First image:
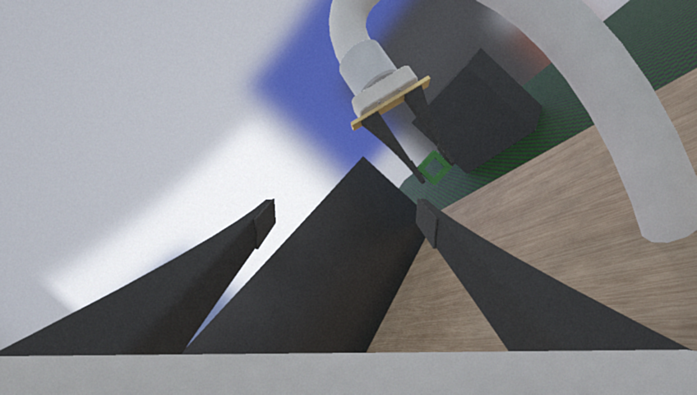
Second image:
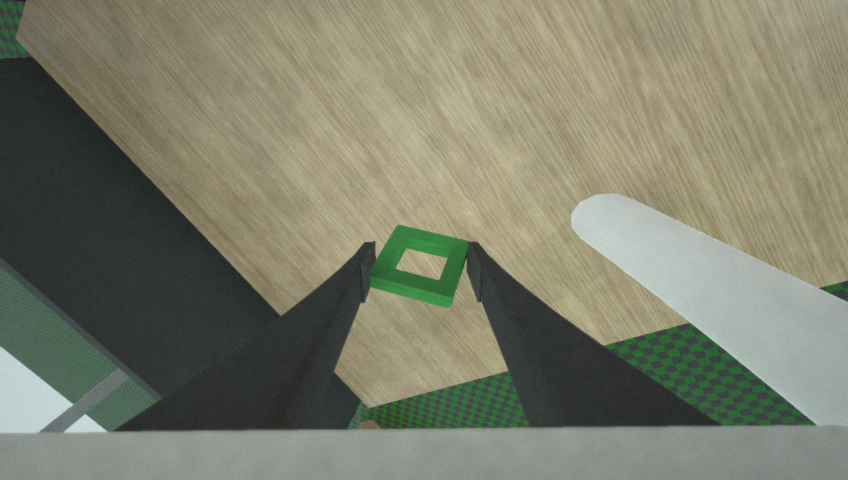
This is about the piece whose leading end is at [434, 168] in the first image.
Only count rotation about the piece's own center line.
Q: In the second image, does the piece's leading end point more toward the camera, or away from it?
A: Away
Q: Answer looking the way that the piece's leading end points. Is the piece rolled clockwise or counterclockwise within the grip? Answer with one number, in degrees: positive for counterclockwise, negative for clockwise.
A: -18
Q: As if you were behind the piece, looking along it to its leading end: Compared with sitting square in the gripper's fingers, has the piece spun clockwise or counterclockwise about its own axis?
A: Clockwise
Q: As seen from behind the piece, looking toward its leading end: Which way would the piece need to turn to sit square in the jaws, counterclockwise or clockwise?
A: Counterclockwise
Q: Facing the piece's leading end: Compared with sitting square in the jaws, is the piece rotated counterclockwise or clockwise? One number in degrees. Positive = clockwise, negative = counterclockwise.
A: -18
